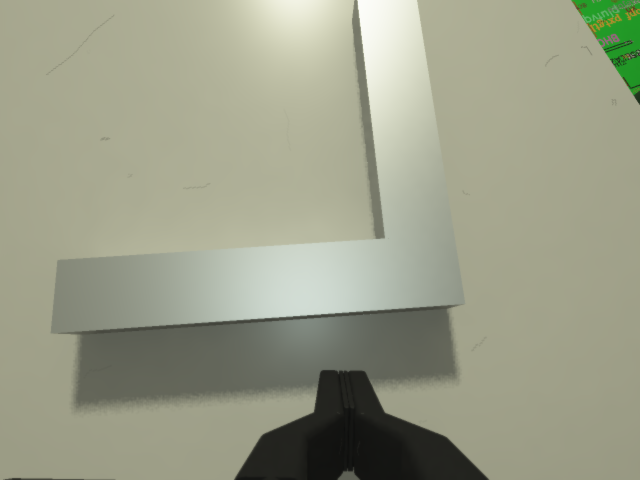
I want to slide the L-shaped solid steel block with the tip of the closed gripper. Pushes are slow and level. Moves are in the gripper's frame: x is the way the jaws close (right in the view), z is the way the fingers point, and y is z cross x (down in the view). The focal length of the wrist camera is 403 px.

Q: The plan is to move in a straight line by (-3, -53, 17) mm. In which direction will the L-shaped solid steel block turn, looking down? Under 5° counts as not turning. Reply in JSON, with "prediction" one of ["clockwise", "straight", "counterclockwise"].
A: {"prediction": "straight"}
